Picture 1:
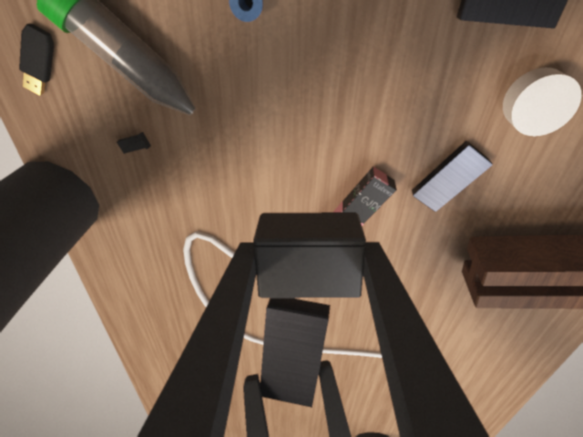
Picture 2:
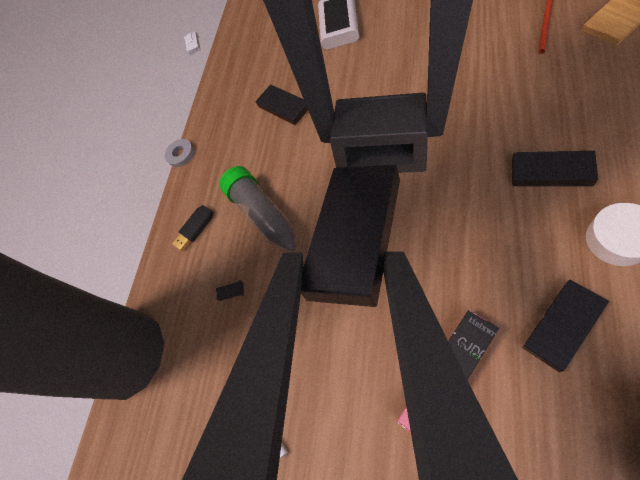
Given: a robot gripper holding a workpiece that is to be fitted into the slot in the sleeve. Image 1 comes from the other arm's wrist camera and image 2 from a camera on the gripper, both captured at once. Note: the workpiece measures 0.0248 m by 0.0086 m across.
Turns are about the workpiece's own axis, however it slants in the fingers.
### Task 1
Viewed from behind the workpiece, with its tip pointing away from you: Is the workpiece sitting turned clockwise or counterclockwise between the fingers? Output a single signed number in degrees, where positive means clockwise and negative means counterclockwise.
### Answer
-16

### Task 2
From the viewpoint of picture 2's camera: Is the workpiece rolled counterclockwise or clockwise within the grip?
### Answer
Counterclockwise

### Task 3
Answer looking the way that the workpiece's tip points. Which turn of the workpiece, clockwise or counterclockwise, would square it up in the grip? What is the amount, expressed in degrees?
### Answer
16° clockwise
